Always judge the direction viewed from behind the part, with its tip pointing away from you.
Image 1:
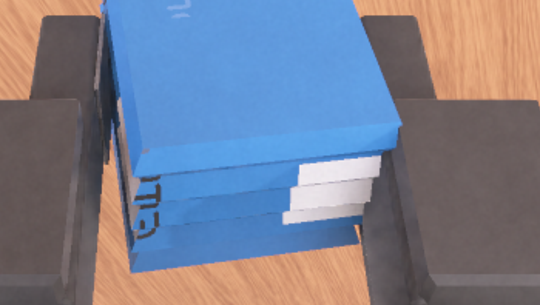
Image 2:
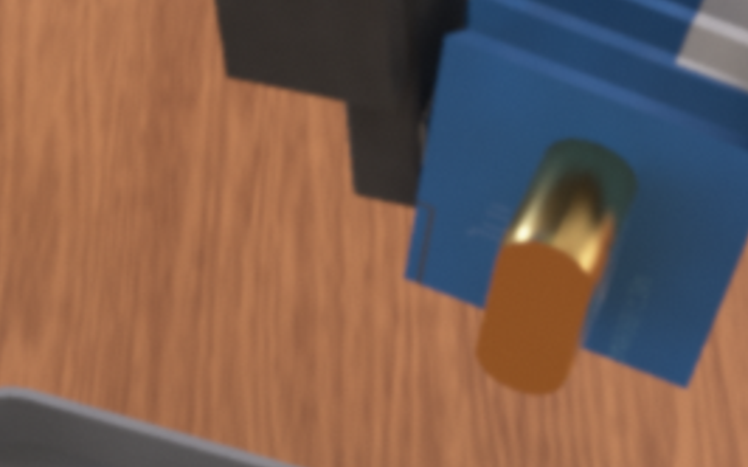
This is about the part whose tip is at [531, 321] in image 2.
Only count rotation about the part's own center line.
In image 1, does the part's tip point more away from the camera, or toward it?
away
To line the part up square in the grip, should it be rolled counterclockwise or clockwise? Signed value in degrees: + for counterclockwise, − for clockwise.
-10
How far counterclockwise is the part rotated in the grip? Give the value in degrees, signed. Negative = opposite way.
+10
